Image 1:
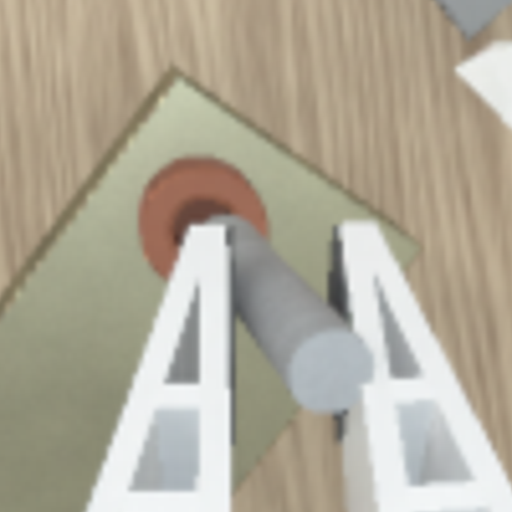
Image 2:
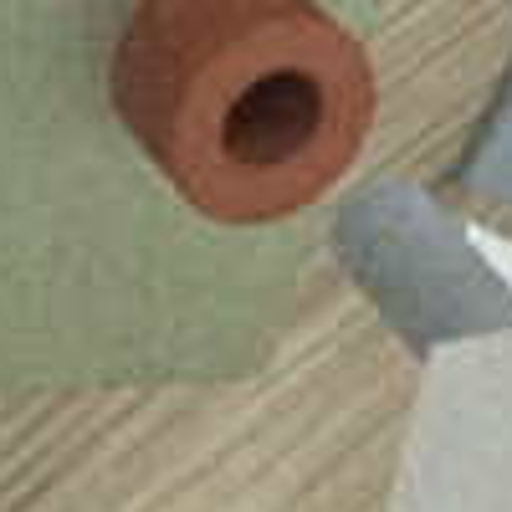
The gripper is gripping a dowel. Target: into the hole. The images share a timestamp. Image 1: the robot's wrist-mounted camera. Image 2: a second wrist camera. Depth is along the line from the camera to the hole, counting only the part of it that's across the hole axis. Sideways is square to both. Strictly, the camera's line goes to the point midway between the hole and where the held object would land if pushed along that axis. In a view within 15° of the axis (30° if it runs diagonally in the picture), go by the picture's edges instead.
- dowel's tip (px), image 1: (226, 244)
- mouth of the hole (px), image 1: (204, 230)
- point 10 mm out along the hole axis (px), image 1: (210, 247)
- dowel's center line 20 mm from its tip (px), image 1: (262, 288)
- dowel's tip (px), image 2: (376, 220)
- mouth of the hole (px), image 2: (278, 125)
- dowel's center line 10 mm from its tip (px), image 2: (452, 309)
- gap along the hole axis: 12.2 mm
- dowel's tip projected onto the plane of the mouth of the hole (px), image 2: (294, 138)
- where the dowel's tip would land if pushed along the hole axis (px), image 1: (218, 225)

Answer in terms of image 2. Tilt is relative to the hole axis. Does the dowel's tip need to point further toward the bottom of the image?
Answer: Yes

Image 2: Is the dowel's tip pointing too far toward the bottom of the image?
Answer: No

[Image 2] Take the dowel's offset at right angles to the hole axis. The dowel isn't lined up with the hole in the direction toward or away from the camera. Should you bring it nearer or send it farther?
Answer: Nearer

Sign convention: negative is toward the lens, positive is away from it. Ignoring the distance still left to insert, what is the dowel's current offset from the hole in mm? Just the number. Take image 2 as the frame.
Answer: 2.0

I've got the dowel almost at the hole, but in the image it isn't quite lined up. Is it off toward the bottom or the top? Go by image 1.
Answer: top
